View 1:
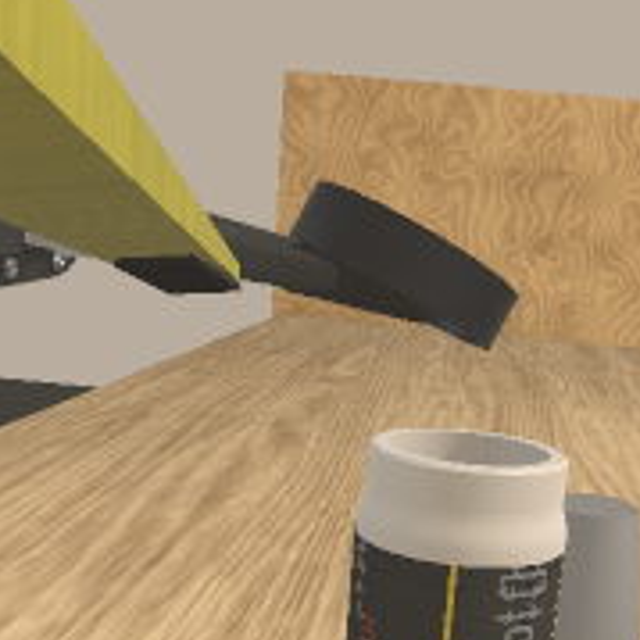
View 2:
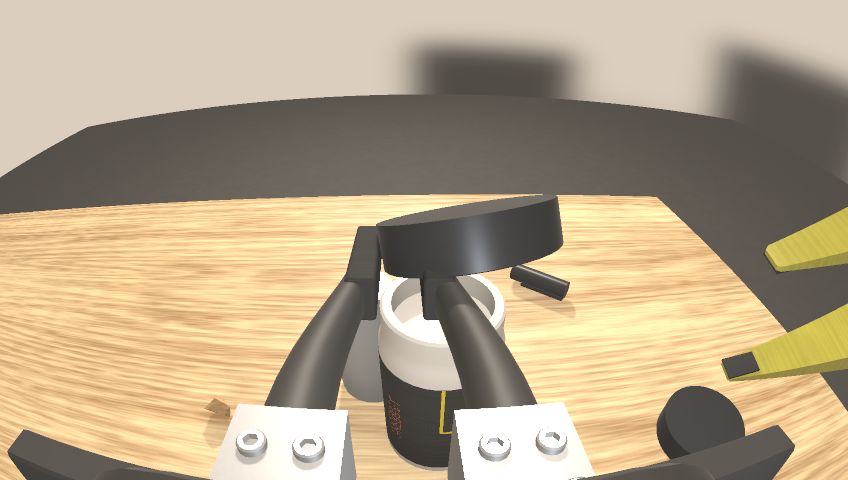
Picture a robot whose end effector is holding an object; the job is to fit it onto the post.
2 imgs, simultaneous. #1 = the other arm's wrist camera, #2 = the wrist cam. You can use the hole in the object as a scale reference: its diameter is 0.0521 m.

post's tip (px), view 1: (468, 447)
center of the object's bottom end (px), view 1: (389, 294)
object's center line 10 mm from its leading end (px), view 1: (409, 257)
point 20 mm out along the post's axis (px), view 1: (477, 369)
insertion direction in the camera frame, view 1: [-0.09, 0.96, 0.26]
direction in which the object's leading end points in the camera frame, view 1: [-0.48, 0.87, 0.10]
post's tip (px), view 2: (443, 300)
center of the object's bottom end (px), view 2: (473, 254)
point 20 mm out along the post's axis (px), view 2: (444, 259)
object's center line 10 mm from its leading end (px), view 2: (468, 222)
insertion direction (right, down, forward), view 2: [0.00, 0.86, 0.50]
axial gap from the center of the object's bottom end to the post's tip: 37.1 mm
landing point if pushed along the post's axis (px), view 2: (465, 340)
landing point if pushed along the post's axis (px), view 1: (377, 443)
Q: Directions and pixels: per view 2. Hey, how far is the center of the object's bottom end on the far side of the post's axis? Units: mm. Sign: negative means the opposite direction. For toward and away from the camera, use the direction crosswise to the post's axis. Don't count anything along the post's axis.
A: -22.1
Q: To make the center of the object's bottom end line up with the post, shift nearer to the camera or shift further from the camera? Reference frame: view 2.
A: further
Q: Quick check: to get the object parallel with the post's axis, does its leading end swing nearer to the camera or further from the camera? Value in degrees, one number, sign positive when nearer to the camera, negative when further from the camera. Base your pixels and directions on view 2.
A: -23
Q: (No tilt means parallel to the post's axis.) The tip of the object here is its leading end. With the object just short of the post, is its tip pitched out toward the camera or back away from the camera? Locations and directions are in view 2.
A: Out toward the camera
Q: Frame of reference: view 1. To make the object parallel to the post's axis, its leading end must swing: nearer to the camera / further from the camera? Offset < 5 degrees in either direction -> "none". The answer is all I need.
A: further
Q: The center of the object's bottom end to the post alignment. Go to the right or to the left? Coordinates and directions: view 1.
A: right
